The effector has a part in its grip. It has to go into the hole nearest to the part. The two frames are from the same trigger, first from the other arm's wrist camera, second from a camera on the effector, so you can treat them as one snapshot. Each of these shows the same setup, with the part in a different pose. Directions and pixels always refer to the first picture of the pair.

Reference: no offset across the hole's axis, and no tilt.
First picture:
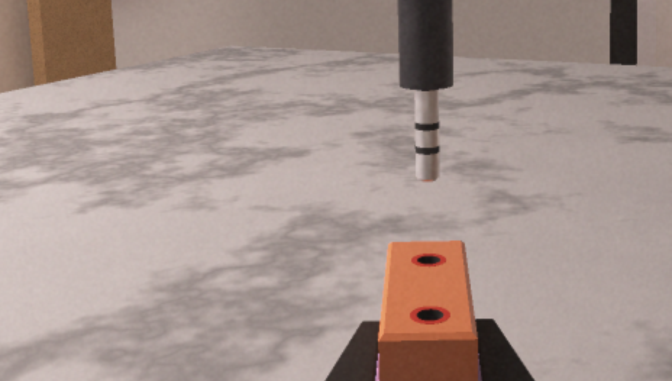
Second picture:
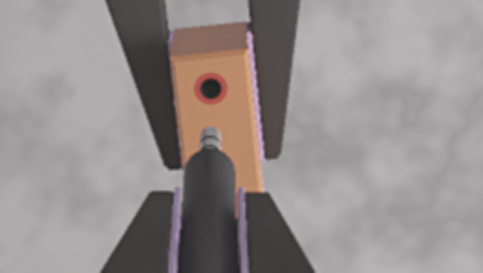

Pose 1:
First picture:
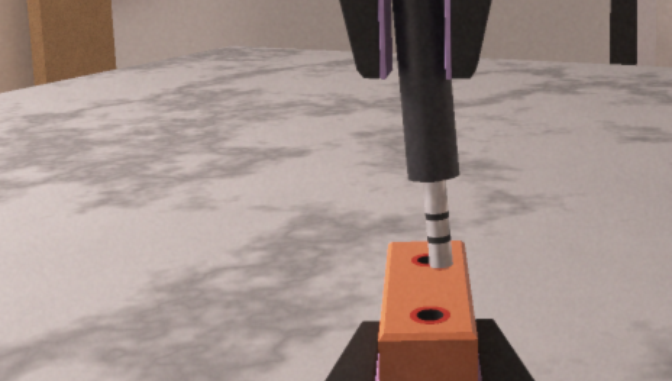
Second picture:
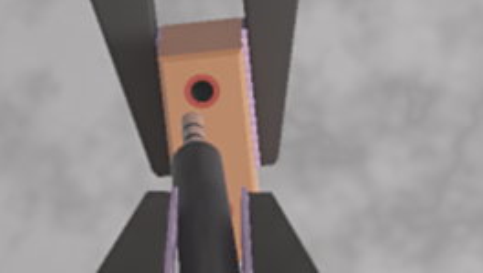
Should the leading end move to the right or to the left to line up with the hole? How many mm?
1.9 mm left
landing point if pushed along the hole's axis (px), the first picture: (442, 308)
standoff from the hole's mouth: 6.5 mm

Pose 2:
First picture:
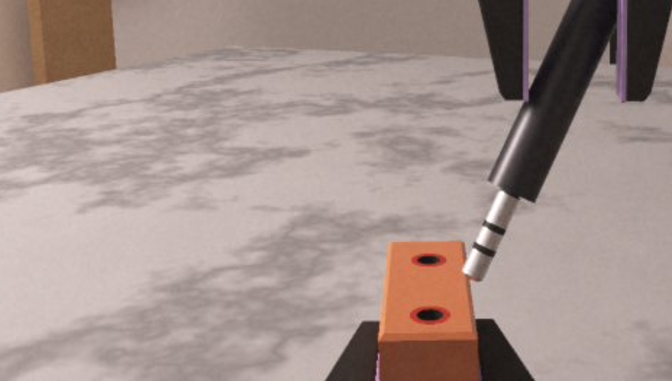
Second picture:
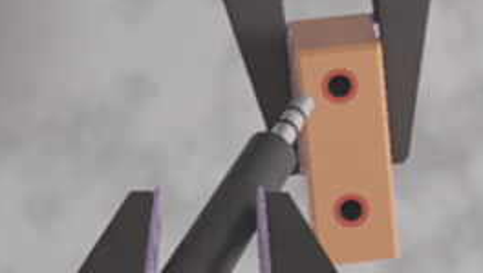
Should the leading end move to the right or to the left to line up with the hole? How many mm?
6.1 mm left
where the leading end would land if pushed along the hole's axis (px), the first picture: (471, 315)
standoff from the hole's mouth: 5.9 mm

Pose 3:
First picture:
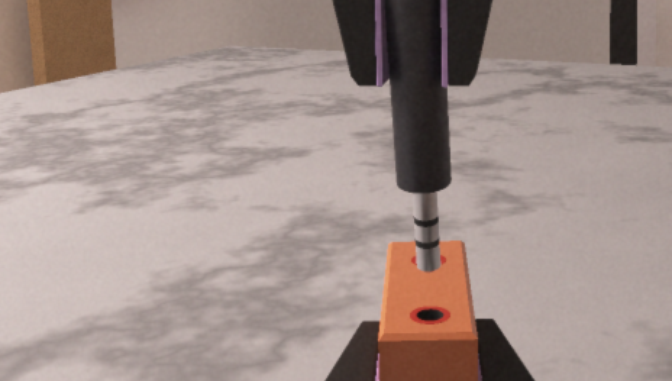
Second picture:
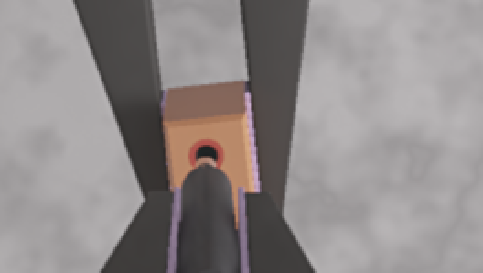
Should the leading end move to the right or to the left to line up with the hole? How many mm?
0.0 mm
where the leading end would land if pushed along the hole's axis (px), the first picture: (429, 319)
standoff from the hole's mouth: 7.9 mm

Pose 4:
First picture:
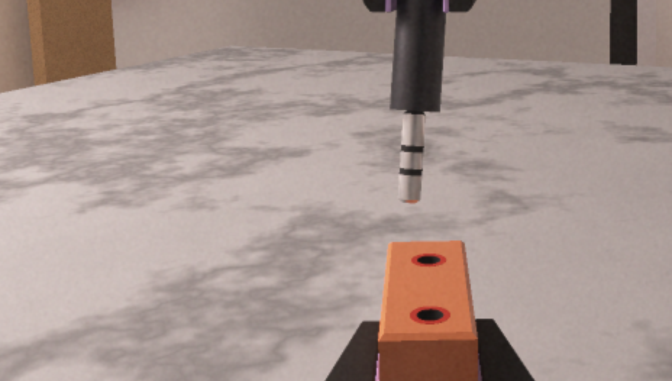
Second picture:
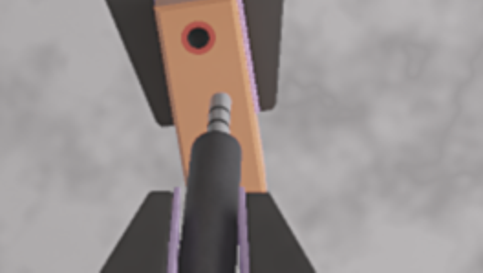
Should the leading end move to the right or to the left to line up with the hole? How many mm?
2.9 mm right
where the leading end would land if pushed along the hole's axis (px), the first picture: (410, 299)
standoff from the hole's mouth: 15.6 mm

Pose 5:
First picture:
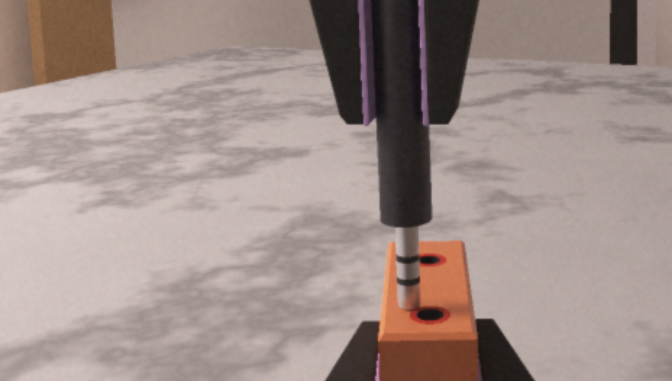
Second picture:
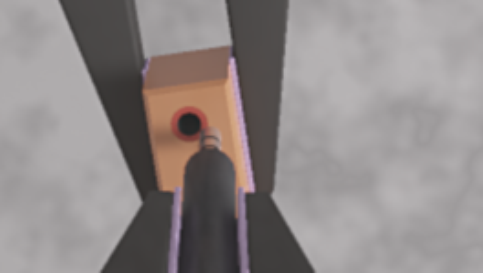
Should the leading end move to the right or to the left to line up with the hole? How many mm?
3.0 mm right
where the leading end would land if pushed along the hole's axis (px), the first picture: (409, 308)
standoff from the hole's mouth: 0.2 mm
